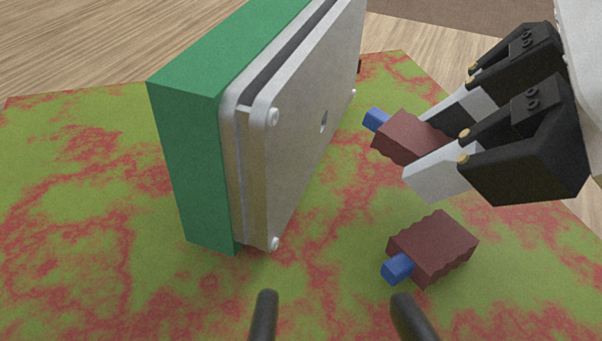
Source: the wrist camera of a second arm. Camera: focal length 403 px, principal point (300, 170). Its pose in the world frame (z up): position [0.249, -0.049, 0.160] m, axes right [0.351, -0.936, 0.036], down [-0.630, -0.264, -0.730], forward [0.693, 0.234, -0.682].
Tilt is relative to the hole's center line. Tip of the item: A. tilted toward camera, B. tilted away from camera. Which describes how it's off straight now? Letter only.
B
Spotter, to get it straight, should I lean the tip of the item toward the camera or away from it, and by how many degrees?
Toward the camera, 9°
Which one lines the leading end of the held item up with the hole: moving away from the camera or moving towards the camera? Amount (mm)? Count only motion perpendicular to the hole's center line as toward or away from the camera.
Unclear from this view: somewhere between 8 mm towards and 3 mm away. I'd look again from closer, or from another side.
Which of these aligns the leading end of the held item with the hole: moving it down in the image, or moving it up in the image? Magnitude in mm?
Down, 8 mm
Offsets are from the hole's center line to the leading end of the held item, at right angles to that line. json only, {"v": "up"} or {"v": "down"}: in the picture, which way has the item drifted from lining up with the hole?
{"v": "up"}
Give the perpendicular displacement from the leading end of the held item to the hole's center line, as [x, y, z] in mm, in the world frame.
[-4.5, 0.0, -7.2]
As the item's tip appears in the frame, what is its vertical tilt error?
Tip tilted up
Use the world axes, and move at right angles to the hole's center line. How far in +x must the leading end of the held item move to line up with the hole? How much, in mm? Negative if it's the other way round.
-5
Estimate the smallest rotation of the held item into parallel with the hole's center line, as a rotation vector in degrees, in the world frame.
[-10, 0, 18]
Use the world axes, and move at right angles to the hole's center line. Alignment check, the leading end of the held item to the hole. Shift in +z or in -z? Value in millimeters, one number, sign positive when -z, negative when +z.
+7
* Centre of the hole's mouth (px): (324, 121)
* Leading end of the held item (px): (367, 115)
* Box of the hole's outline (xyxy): [320, 108, 327, 134]
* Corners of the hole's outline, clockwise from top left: (327, 108), (326, 124), (320, 134), (321, 118)
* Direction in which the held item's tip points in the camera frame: [-0.76, -0.56, 0.32]
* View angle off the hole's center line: 78 degrees
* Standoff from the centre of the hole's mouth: 22 mm
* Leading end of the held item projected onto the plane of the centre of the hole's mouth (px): (327, 105)
